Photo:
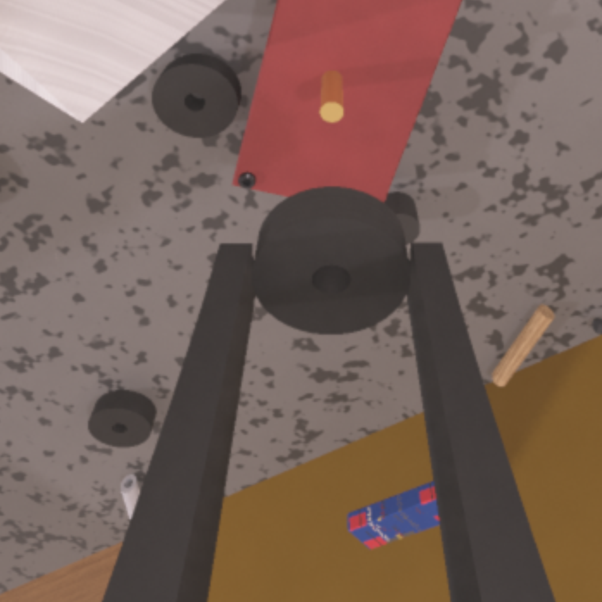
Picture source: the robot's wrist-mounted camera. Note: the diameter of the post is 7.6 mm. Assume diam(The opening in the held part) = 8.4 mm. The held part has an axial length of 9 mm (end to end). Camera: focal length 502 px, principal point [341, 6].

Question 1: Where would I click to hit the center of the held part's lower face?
[331, 244]
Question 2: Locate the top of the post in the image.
[331, 112]
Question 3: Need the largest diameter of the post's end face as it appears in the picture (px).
23
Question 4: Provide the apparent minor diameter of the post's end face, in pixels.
20
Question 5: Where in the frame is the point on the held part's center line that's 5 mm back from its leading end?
[331, 262]
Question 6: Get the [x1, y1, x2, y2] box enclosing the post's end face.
[320, 102, 343, 122]
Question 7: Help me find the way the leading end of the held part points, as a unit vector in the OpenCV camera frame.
[-0.01, -0.36, 0.93]
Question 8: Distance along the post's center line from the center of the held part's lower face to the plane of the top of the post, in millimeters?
51.0 mm
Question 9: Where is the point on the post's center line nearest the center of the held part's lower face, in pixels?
[330, 236]
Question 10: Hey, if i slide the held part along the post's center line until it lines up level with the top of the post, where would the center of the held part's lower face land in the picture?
[332, 118]
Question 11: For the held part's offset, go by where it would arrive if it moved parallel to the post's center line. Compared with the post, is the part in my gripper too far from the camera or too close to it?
It's too far from the camera.
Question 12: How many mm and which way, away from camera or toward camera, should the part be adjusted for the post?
2.5 mm toward the camera.
